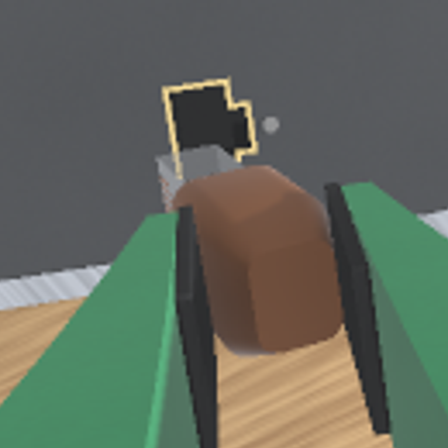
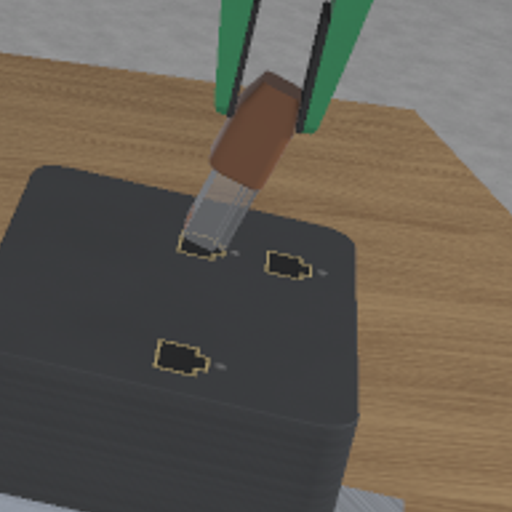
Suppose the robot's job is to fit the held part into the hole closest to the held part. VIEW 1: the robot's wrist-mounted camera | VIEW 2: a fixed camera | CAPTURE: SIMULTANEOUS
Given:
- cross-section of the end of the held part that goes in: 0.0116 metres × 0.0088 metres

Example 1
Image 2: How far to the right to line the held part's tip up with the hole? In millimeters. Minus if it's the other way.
+1
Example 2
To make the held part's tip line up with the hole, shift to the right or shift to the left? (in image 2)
Right
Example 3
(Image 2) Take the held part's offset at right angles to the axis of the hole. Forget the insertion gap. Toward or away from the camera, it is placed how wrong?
Too much toward the camera
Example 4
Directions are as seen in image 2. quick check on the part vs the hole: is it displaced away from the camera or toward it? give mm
toward the camera, 1 mm
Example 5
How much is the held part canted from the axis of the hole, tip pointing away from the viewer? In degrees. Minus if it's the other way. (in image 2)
0
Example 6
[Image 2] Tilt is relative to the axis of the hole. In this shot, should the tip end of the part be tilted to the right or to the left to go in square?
It should be tilted to the right.
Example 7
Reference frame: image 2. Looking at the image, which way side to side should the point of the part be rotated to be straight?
Right
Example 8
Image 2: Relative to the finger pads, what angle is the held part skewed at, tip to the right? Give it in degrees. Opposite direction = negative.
-15
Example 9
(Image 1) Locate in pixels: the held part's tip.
[194, 200]
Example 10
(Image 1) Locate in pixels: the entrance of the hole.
[203, 134]
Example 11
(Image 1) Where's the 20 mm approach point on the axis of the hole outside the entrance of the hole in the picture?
[204, 177]
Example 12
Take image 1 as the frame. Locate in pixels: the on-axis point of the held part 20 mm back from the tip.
[248, 251]
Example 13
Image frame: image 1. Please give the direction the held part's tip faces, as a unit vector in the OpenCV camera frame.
[-0.34, -0.20, 0.92]
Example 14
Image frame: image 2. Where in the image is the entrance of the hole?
[176, 357]
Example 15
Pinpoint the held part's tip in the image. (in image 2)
[199, 234]
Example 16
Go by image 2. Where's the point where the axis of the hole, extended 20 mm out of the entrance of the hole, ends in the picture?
[198, 264]
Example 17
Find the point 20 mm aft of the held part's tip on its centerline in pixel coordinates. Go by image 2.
[248, 147]
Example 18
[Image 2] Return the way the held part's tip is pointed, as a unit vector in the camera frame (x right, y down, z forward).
[-0.47, 0.85, 0.26]
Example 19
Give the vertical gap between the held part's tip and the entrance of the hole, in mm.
26
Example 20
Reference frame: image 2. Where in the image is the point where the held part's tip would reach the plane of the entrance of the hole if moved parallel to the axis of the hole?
[170, 357]
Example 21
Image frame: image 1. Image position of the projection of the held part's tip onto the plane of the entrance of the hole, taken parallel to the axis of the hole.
[194, 141]
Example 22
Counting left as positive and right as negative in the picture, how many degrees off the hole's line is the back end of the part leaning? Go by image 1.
-15°
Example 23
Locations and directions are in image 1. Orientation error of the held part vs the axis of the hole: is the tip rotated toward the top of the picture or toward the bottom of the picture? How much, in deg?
2° down
